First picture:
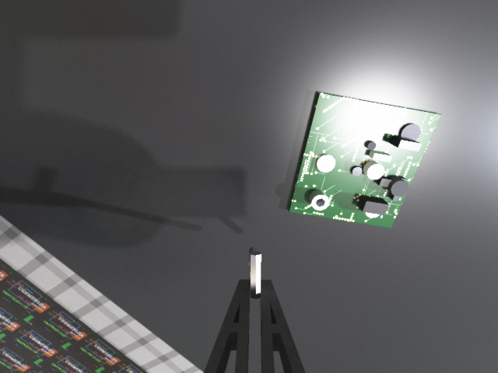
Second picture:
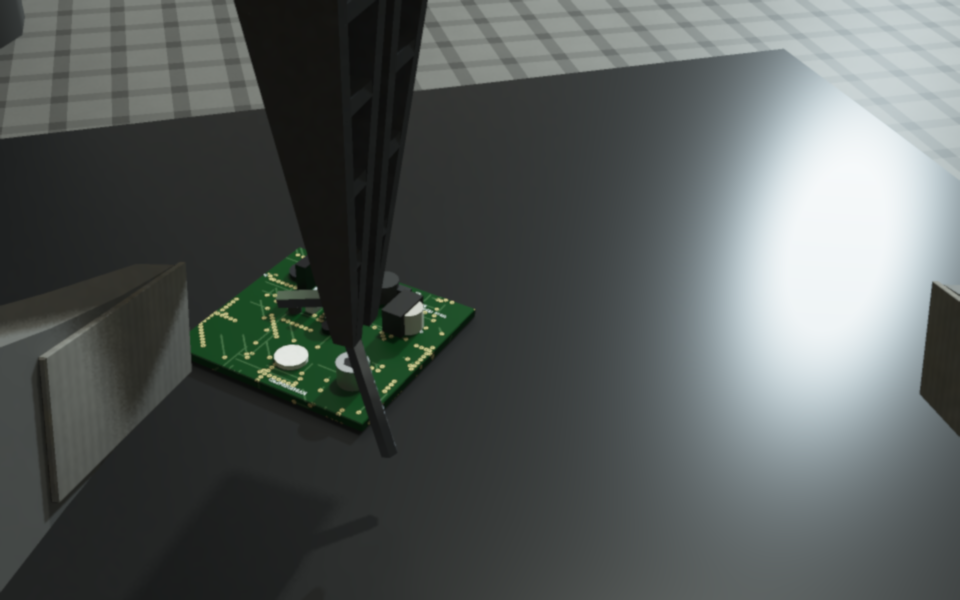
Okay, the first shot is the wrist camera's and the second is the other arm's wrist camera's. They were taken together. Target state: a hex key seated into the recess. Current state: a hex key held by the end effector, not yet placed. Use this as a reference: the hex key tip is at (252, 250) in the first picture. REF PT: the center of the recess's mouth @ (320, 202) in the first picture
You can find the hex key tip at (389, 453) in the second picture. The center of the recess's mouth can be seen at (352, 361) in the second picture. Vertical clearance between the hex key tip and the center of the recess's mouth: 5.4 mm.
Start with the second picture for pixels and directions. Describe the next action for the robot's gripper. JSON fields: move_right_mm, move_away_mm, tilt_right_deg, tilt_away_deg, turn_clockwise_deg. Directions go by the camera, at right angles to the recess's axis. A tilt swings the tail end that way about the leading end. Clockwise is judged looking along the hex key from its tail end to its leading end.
{"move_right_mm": -7.0, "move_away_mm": 36.4, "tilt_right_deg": 14, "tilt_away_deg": -9, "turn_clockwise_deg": 10}
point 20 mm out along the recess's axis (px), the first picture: (332, 227)
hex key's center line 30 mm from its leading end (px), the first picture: (254, 282)
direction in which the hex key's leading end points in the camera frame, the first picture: [-0.01, -0.12, 0.99]
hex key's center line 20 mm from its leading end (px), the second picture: (361, 369)
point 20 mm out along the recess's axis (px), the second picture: (349, 289)
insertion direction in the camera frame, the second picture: [-0.03, 0.81, 0.58]
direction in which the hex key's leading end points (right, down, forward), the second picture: [0.23, 0.86, 0.45]
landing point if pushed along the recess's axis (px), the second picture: (389, 473)
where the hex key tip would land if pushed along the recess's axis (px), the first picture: (252, 243)
